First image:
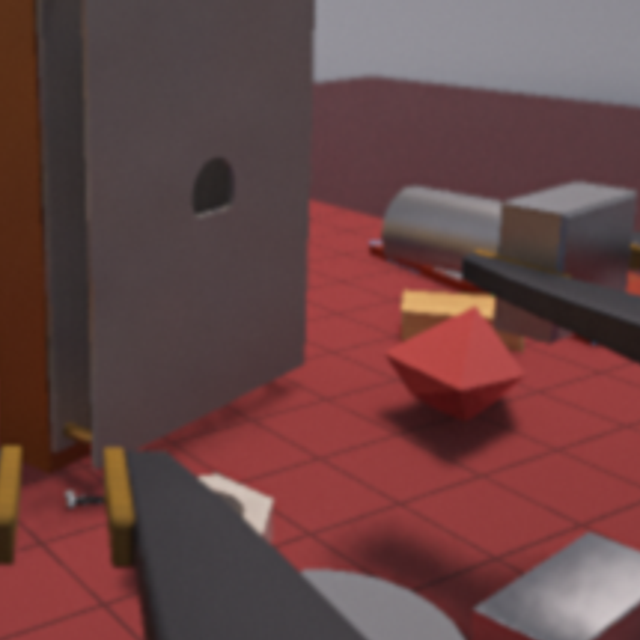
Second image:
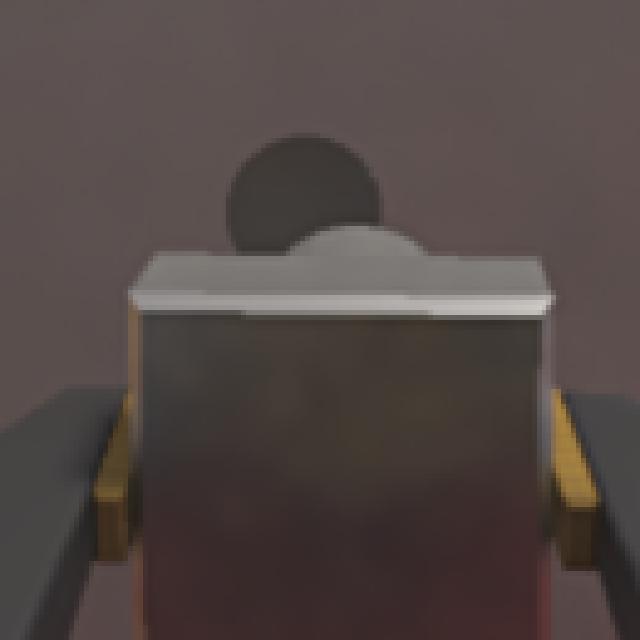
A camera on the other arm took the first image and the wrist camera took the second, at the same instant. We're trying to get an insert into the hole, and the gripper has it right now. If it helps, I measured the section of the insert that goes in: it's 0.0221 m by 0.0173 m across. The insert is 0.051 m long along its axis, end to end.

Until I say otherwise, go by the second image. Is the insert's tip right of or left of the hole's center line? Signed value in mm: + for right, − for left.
-1
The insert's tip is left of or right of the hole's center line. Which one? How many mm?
Left, 1 mm
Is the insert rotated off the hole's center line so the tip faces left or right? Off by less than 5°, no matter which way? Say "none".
Right
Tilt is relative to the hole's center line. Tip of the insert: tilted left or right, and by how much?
Right by 8.8°
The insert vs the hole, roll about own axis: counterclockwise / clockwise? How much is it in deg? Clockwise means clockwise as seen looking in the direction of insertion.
0.0°
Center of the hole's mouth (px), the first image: [214, 192]
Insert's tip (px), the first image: [407, 227]
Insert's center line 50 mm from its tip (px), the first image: [592, 266]
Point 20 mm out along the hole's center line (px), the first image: [268, 201]
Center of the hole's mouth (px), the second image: [304, 213]
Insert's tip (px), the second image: [357, 331]
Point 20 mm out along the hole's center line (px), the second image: [319, 241]
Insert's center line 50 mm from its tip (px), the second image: [339, 502]
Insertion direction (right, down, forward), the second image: [-0.06, -0.08, 0.99]
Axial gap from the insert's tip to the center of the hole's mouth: 64 mm
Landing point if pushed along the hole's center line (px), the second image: [300, 217]
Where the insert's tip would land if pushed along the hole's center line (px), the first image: [213, 194]
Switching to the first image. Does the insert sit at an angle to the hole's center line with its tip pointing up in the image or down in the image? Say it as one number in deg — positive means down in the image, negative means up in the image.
-2.3
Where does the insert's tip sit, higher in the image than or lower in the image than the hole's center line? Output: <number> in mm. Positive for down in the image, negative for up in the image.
1
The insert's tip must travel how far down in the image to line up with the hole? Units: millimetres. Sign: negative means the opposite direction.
-1
